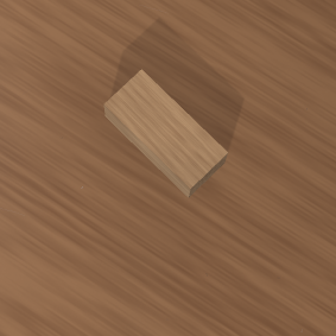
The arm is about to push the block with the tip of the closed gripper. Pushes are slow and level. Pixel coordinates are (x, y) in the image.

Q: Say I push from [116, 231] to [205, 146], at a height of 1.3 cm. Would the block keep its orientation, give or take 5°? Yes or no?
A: No
